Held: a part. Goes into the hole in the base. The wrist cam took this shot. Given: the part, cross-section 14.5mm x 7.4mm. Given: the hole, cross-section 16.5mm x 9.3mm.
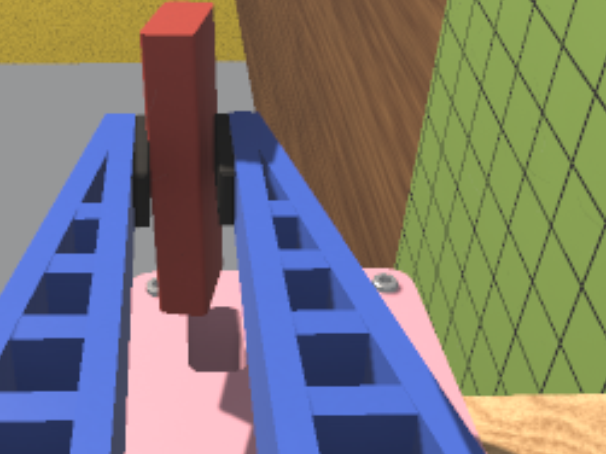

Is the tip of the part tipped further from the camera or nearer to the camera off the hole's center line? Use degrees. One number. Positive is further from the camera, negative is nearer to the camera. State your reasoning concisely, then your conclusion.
If it were straight, the part would be seen about 54° from end-on
It's seen about 55° from end-on
Its tail end leans 55 - 54 = 1° further from the camera, so its tip points nearer to the camera
So: -1
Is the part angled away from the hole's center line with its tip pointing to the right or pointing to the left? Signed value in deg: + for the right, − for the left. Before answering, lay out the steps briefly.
Tip at (192, 286)
30 mm back along its center line: (183, 110)
If it were straight, that would be at (191, 111)
The difference has a component of 8.6 px to the left
At about 7.07 px/mm, that's 8.6 / 7.07 = 1.2 mm
Its tail end leans asin(1.2 / 30) = 2° that way, so its tip points to the right
So: +2
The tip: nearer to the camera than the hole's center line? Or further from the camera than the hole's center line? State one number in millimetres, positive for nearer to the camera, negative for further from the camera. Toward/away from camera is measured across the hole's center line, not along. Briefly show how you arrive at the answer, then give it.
Tip at (192, 286), hole at (215, 337)
Gap along the axis ≈ 13.9 mm
Pushed straight in, it lands at (192, 357)
Its miss has a component of 19.2 px nearer to the camera
Scale that way ≈ 4.02 px/mm
Offset = 19.2 / 4.02 = 4.8 mm
So: +4.8
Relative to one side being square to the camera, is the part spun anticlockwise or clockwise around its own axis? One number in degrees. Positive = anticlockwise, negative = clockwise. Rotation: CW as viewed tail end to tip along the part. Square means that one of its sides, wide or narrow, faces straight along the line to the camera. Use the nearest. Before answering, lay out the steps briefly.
Across its tip, its midline runs from (169, 284) to (215, 288)
Square to the camera, that would run from (168, 287) to (216, 285)
So it's rolled about 14° clockwise
So: -14
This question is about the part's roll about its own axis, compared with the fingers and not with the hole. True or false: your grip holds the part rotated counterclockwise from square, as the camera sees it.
False
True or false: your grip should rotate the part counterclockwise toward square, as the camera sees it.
True
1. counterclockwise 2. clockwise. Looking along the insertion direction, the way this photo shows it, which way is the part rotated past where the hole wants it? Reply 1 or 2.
2
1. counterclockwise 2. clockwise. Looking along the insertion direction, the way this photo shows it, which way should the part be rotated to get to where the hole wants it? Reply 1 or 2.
1
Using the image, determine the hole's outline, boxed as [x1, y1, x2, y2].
[186, 306, 247, 372]
